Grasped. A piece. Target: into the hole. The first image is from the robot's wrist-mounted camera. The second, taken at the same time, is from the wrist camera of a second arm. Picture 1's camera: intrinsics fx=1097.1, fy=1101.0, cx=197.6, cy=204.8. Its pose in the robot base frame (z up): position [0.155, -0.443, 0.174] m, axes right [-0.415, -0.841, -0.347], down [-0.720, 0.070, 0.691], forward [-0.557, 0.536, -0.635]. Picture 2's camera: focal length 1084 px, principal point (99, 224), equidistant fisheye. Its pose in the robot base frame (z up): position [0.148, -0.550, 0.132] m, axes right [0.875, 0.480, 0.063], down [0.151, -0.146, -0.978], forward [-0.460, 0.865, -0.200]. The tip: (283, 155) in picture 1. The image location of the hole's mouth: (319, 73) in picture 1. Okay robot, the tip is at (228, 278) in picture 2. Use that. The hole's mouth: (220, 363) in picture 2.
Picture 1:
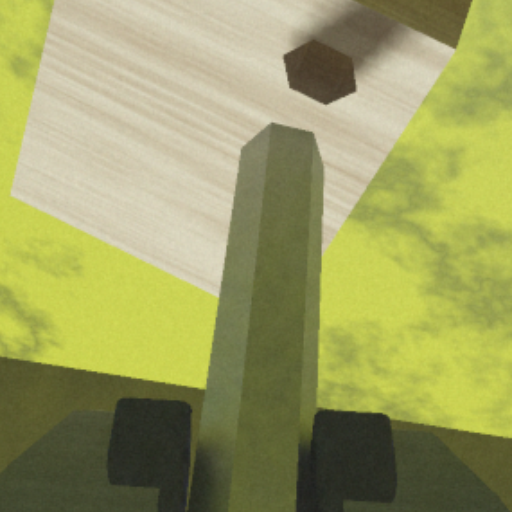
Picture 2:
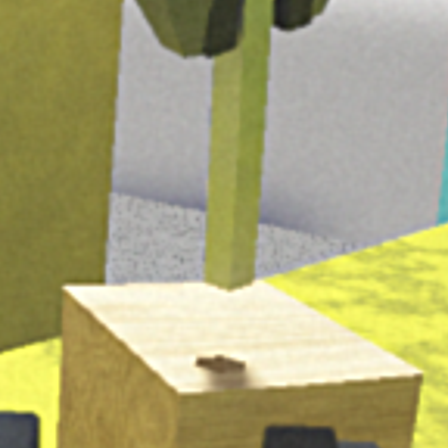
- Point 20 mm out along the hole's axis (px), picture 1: (269, 185)
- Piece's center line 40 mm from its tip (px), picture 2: (241, 52)
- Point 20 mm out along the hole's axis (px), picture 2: (231, 249)
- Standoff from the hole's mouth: 15.0 mm
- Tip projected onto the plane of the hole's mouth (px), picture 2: (220, 363)
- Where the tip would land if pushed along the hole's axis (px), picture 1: (319, 73)

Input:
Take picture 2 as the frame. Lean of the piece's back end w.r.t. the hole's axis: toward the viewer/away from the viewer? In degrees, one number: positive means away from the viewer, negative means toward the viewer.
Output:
-18.4

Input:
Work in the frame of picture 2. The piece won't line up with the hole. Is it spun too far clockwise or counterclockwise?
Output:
It's spun 7.2° too far counterclockwise.

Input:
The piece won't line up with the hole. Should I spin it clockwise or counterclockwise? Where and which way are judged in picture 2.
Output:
Spin it 7.2° clockwise.

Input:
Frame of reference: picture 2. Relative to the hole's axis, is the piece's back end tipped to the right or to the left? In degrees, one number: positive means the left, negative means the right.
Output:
1.4
